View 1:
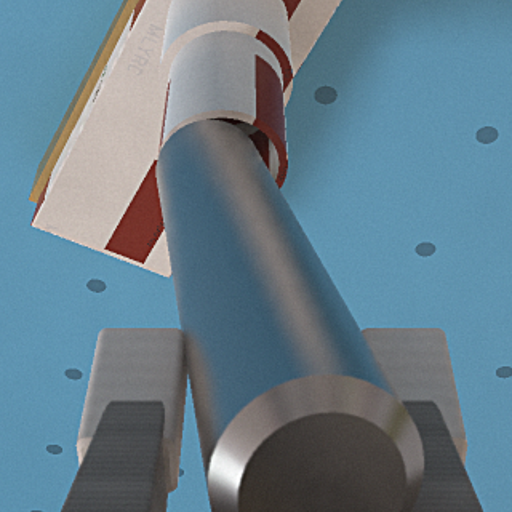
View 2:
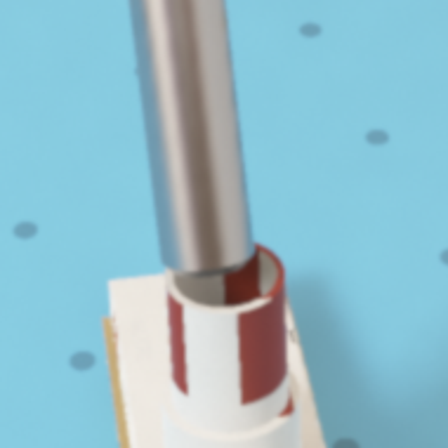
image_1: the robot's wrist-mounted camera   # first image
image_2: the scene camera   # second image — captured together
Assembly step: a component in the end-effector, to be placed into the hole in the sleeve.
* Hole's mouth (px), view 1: (222, 165)
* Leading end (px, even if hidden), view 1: (207, 167)
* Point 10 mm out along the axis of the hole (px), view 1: (221, 201)
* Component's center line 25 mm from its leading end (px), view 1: (224, 215)
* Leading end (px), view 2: (208, 265)
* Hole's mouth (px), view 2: (224, 274)
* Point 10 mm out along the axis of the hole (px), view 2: (222, 230)
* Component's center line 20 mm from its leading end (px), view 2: (196, 159)
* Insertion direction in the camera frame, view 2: [0.03, 0.85, 0.53]
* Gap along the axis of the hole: 2.5 mm
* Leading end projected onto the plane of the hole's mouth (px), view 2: (209, 276)
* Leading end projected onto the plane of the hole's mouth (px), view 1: (207, 158)

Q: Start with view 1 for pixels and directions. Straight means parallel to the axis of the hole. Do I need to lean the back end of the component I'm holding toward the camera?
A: No.

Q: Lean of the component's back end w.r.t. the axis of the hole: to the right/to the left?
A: Right

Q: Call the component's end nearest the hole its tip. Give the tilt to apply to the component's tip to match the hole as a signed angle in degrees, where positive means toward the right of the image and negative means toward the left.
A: +7°

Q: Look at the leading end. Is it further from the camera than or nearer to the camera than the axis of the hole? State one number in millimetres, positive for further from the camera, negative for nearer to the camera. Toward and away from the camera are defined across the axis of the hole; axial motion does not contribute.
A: -1.2
